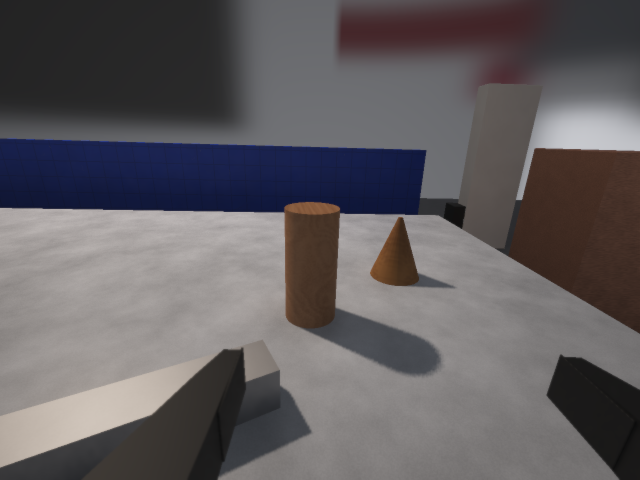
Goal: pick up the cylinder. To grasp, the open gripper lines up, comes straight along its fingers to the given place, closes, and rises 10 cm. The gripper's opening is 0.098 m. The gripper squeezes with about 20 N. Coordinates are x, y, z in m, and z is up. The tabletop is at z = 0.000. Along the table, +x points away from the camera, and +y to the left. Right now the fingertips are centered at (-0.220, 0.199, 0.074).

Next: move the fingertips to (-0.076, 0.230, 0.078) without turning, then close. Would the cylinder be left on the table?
No.
